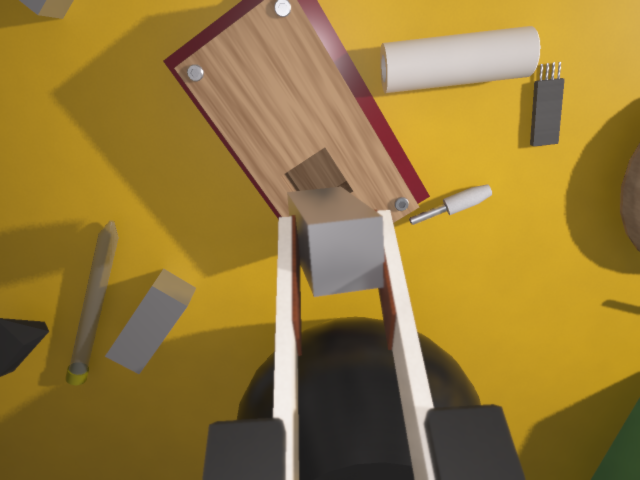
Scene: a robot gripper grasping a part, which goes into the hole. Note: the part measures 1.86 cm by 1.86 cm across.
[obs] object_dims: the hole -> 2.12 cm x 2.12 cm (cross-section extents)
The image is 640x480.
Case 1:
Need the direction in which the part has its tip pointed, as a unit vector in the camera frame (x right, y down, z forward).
[-0.17, -0.28, 0.95]
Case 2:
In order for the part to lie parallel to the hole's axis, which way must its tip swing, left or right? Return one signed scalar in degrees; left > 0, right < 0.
-8.8
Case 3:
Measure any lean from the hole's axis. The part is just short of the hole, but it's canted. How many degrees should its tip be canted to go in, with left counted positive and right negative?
-8.8°
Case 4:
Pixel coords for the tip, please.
[316, 216]
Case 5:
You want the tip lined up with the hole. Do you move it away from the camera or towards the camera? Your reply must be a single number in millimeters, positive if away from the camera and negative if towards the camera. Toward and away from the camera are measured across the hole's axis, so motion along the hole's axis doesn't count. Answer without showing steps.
-3.6
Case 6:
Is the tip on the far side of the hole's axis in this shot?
Yes
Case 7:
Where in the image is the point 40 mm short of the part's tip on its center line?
[341, 248]
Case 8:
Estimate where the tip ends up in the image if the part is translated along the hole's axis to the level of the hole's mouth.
[314, 192]
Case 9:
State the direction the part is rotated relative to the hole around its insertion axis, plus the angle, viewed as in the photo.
clockwise, 29.3°
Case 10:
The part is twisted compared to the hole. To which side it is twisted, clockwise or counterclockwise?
Clockwise
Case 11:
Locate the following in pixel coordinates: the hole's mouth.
[317, 184]
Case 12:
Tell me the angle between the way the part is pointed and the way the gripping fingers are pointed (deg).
31.1°
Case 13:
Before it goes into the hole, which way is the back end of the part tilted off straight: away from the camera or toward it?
The back end is tilted 5.8° toward the camera.
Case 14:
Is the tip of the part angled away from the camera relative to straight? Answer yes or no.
yes
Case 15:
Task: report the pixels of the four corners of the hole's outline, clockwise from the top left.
[280, 176], [325, 147], [353, 191], [309, 218]
